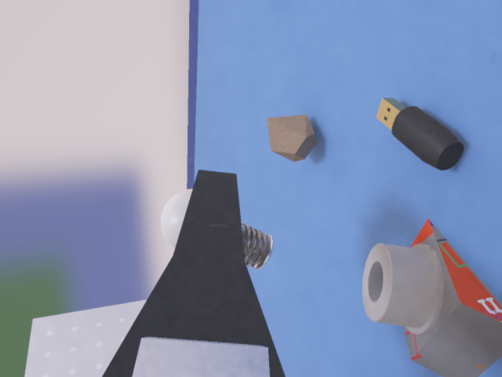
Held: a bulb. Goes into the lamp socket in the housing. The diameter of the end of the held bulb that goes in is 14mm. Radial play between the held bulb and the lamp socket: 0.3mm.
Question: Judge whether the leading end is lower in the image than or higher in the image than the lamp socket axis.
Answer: higher

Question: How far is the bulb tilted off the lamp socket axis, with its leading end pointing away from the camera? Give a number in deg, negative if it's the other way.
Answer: 20

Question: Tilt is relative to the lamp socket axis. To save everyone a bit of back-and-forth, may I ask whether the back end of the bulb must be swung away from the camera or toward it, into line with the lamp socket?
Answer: Away

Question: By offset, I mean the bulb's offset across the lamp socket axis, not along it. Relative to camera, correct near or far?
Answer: Near

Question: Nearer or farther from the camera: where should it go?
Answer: nearer

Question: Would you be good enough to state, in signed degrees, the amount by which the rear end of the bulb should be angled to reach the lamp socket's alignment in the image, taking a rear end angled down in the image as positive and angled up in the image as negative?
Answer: +14°
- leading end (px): [264, 252]
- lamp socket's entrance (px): [375, 281]
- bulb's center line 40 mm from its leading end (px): [165, 208]
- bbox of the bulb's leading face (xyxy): [254, 236, 274, 269]
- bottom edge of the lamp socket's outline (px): [373, 302]
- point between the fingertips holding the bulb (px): [213, 211]
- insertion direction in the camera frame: [0.99, 0.15, 0.01]
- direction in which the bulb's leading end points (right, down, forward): [0.86, 0.42, 0.30]
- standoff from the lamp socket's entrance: 0.0408 m
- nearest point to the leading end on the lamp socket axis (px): [263, 264]
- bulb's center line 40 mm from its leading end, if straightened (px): [157, 236]
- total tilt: 24°
